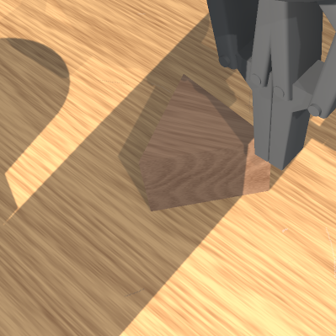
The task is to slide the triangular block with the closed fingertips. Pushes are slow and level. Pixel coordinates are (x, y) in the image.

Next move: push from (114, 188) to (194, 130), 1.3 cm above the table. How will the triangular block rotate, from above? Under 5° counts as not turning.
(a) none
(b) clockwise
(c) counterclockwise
b
